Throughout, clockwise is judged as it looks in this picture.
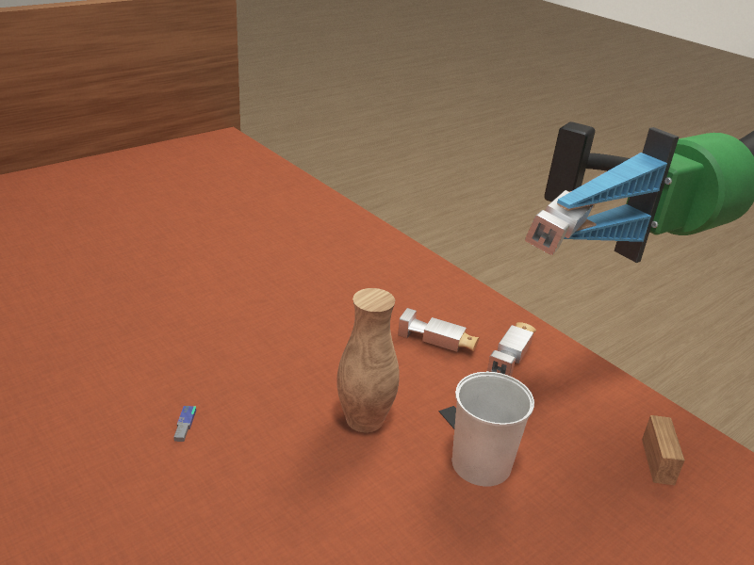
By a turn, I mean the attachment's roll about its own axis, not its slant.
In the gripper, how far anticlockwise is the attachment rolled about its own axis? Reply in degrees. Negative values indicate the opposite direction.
-11.5
